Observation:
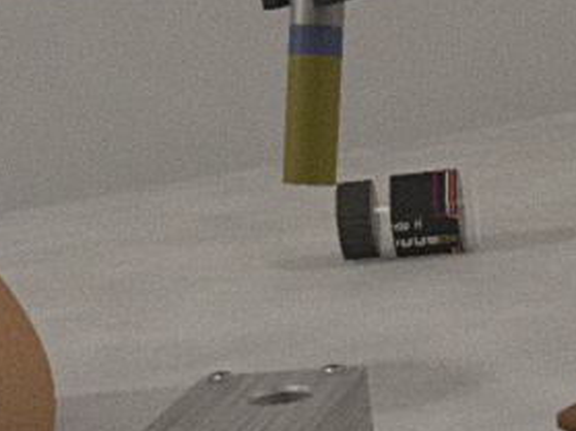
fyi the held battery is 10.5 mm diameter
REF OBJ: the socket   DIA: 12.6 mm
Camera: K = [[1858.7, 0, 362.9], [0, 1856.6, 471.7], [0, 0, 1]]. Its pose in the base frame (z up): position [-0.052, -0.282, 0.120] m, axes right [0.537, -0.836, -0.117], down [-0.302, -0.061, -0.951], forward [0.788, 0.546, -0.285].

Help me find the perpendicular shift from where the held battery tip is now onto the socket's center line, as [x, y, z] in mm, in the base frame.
[-10.9, 5.2, 0.0]

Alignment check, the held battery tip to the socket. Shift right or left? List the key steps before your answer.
Bottom at [309, 185], socket at [281, 395]
Gap along the axis ≈ 39.5 mm
Pushed straight in, it lands at [333, 381]
Its miss has a component of 53.6 px right
Scale that way ≈ 5.04 px/mm
Offset = 53.6 / 5.04 = 10.6 mm
Answer: left

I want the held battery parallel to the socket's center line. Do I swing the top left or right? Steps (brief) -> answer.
Bottom at [309, 185]
30 mm back along its center line: [316, 28]
If it were straight, that would be at [289, 28]
The difference has a component of 27.5 px right
At about 5.24 px/mm, that's 27.5 / 5.24 = 5.2 mm
Its top leans asin(5.2 / 30) = 10° that way, so its bottom points left
Answer: left

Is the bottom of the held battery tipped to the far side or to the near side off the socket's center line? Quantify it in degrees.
near side, 9°

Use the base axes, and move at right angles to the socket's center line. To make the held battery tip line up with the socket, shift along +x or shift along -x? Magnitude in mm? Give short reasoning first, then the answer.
Move right ≈ -10.7 mm, along [0.59, -0.81, 0.00]
Move to the far side ≈ -5.7 mm, along [0.81, 0.59, 0.00]
x: -10.7 × 0.59 + -5.7 × 0.81 = -10.9 mm
Answer: -x, 10.9 mm

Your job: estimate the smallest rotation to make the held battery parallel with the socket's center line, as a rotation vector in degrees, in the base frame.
[-3, -13, 0]

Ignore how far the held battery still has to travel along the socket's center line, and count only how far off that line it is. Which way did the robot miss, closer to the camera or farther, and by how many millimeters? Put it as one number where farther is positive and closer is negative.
+5.7 mm

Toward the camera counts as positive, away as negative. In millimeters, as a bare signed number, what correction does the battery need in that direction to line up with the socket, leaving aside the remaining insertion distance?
5.7

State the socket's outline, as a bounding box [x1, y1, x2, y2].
[249, 386, 312, 404]

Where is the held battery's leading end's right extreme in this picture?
[334, 187]

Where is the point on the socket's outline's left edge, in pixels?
[249, 399]

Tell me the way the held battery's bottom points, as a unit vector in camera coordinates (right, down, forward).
[-0.05, 0.99, 0.13]

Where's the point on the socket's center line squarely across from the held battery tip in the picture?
[254, 196]
